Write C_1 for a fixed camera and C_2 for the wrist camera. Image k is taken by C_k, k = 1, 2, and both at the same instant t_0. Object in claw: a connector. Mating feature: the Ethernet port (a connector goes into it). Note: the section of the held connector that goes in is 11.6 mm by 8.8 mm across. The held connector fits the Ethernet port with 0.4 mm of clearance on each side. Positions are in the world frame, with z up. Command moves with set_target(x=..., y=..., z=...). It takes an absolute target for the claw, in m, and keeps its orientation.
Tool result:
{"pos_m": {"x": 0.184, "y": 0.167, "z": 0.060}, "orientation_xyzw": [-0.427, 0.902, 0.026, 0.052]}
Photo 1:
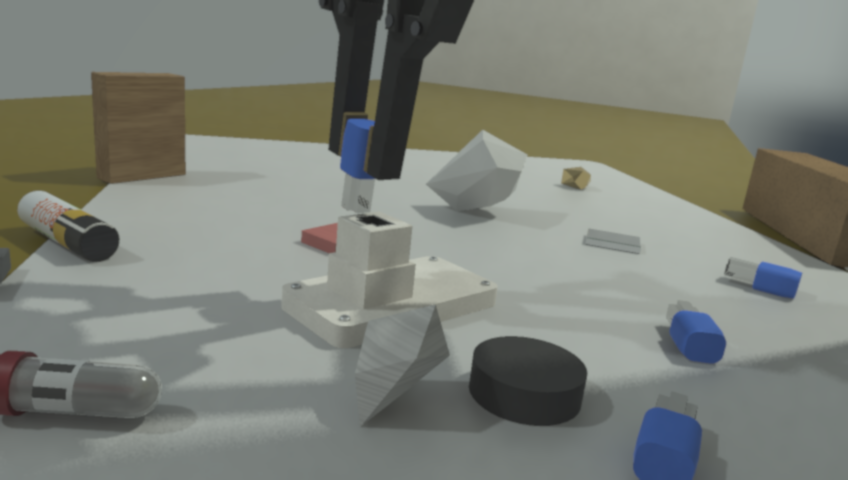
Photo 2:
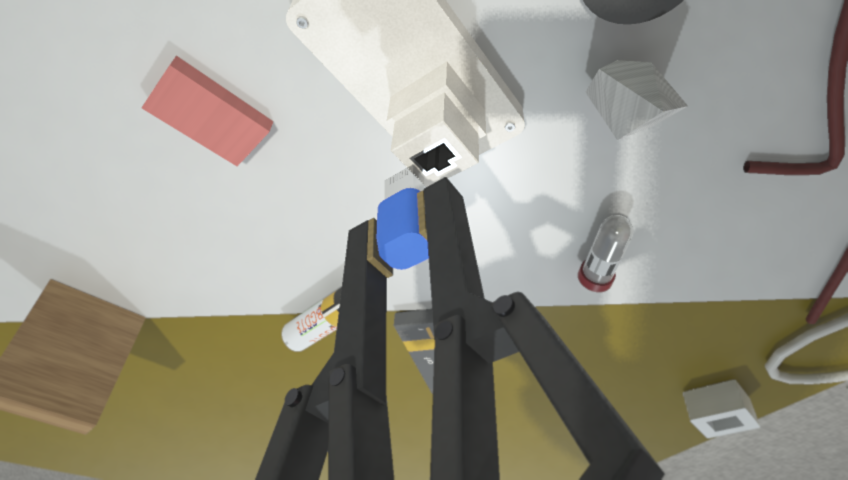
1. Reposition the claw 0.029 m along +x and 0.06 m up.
set_target(x=0.213, y=0.167, z=0.120)

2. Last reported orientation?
[-0.427, 0.902, 0.026, 0.052]
